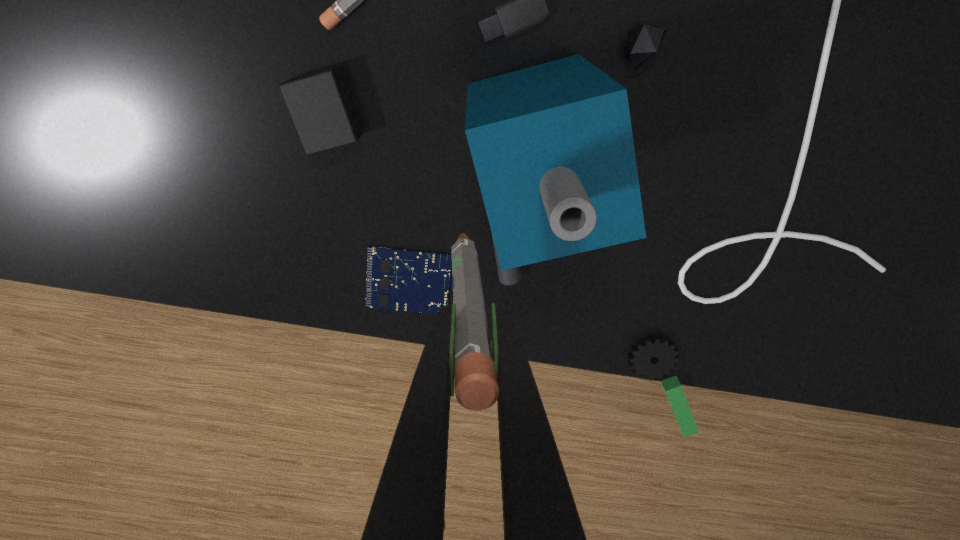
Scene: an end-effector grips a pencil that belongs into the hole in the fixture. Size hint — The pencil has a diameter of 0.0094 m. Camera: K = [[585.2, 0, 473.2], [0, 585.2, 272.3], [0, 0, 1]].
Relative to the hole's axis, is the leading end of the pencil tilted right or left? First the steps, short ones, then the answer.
Leading end at (462,232)
50 mm back along its center line: (467,284)
If it were straight, that would be at (459,296)
The difference has a component of 9.9 px right
At about 3.26 px/mm, that's 9.9 / 3.26 = 3.0 mm
Its back end leans asin(3.0 / 50) = 3° that way, so its leading end points left
So: Left

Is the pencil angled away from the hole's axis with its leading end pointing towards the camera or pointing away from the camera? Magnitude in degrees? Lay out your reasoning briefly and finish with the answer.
Leading end at (462,232)
50 mm back along its center line: (467,284)
If it were straight, that would be at (459,296)
The difference has a component of 9.5 px towards the camera
At about 2.9 px/mm, that's 9.5 / 2.9 = 3.3 mm
Its back end leans asin(3.3 / 50) = 4° that way, so its leading end points away from the camera
So: 4° away

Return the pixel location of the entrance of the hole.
(573,220)

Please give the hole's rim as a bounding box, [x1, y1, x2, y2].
[560, 208, 586, 231]

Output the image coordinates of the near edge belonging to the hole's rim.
(571,208)

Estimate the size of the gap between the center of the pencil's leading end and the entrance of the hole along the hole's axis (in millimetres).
2.9

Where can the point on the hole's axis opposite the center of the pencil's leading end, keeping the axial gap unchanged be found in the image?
(574,222)

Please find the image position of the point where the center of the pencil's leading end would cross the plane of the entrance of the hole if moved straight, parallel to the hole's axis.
(462,229)
